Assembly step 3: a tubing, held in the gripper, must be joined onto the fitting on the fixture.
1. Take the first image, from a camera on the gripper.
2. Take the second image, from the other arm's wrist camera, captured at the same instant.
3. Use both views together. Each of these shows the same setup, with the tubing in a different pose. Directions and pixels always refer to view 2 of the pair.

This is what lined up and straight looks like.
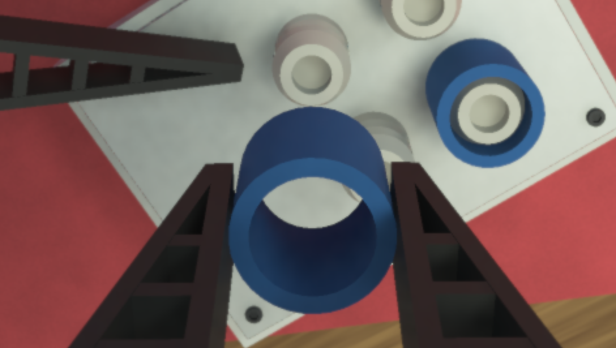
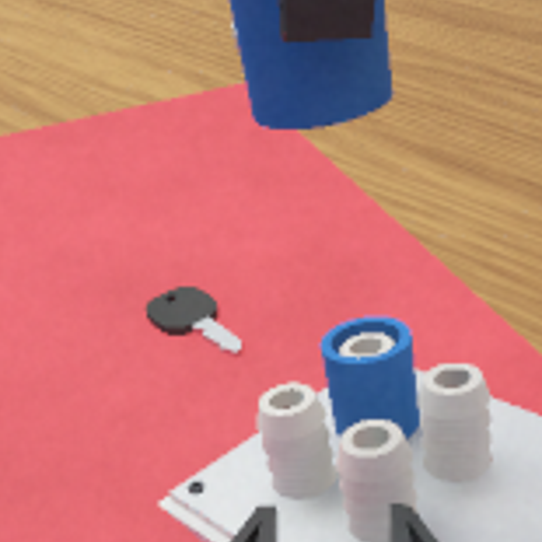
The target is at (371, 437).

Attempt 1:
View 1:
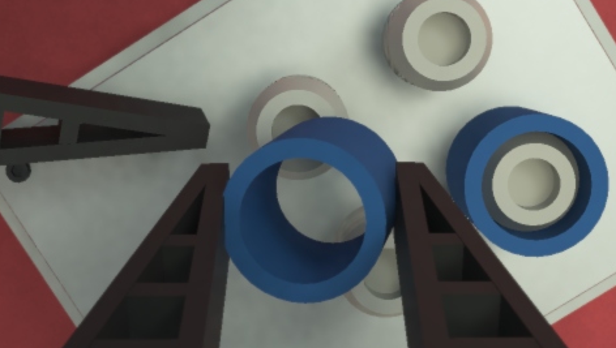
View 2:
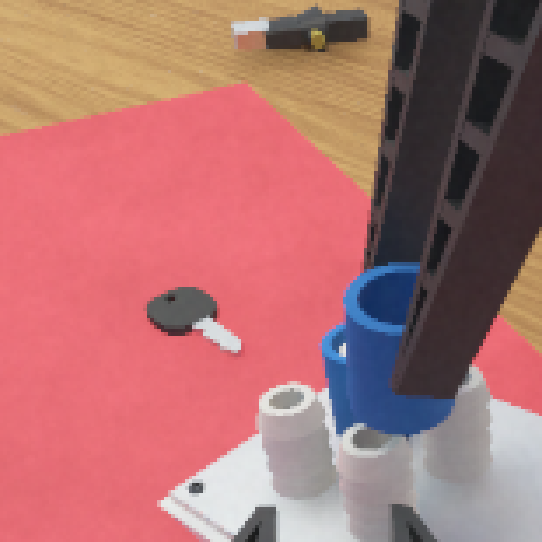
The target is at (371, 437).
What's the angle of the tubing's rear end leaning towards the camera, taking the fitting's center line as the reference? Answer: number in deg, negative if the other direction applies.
9
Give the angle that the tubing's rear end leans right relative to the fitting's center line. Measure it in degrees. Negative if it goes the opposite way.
5
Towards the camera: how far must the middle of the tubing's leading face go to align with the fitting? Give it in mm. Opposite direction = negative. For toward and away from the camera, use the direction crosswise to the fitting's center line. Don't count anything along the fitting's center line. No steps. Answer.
6.9

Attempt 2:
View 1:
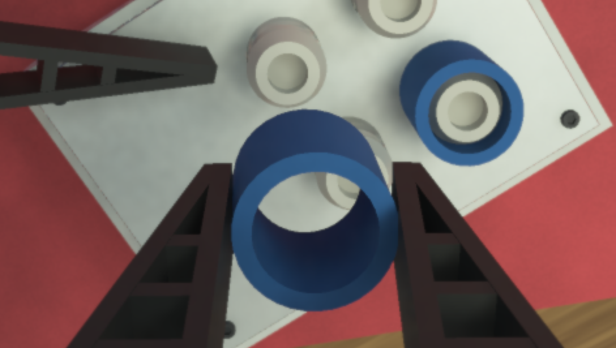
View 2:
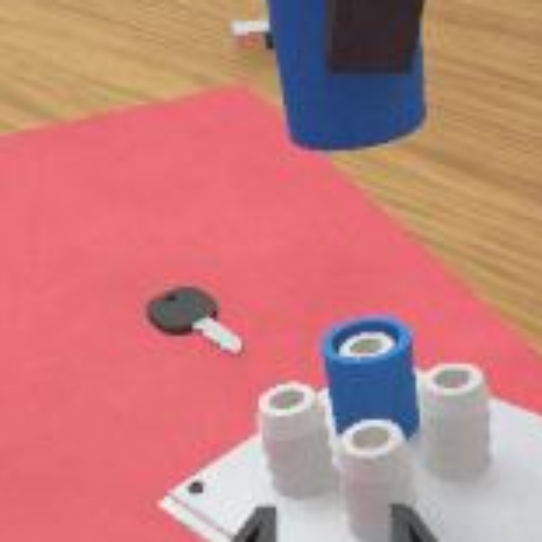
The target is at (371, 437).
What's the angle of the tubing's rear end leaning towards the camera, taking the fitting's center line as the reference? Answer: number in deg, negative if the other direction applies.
0
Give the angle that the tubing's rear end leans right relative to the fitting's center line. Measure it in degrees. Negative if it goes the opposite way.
1
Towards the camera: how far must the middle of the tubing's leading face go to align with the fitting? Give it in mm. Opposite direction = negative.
1.4

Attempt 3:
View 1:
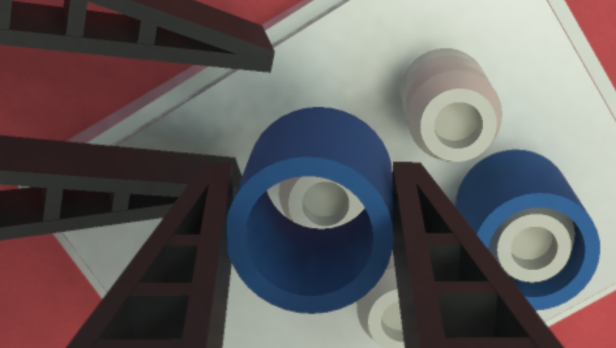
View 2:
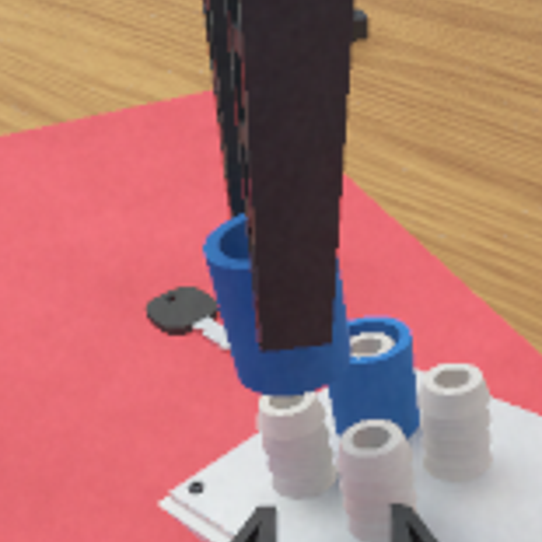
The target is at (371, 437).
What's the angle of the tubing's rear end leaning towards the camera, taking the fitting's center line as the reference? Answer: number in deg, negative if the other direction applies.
4
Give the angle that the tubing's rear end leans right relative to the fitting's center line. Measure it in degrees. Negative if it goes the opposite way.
0
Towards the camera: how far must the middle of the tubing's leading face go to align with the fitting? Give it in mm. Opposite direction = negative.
-2.9
